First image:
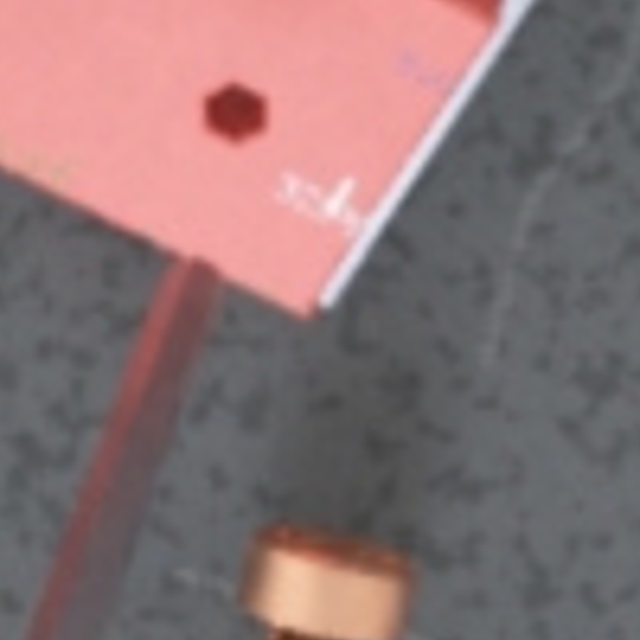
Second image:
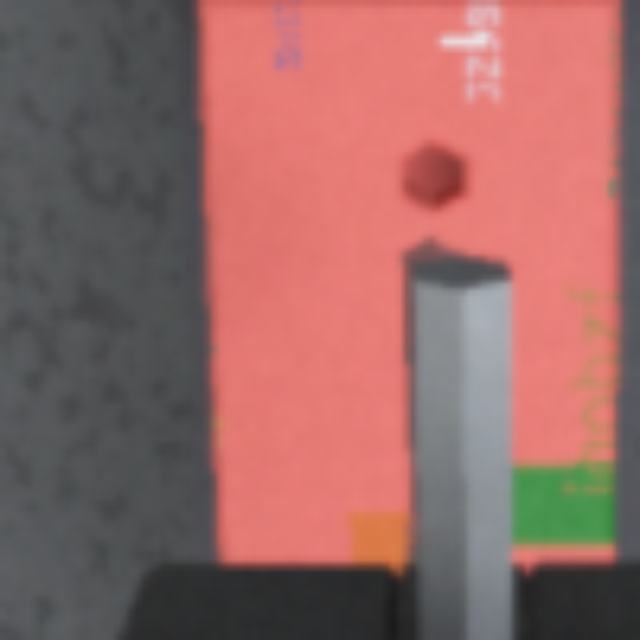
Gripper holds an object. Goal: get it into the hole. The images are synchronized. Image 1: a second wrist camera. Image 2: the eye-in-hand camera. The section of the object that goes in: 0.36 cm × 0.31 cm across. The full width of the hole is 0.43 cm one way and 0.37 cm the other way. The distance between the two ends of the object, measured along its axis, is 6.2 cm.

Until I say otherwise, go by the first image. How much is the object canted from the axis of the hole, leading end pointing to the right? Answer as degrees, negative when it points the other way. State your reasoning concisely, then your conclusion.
Leading end at (196, 279)
30 mm back along its center line: (80, 596)
If it were straight, that would be at (119, 599)
The difference has a component of 38.8 px to the left
At about 20.6 px/mm, that's 38.8 / 20.6 = 1.9 mm
Its tail end leans asin(1.9 / 30) = 4° that way, so its leading end points to the right
Answer: 4
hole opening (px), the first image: (235, 114)
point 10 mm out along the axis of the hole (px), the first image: (214, 192)
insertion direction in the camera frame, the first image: [0.00, -0.66, 0.75]
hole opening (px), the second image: (434, 177)
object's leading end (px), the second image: (430, 266)
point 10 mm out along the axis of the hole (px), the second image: (432, 221)
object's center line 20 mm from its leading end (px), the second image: (439, 406)
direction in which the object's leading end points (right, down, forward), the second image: [-0.05, -0.48, 0.87]
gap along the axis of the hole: 20.0 mm
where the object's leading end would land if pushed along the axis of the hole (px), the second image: (433, 174)
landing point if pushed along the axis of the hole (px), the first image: (238, 115)
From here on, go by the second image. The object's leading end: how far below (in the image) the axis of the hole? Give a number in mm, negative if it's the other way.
-0.2
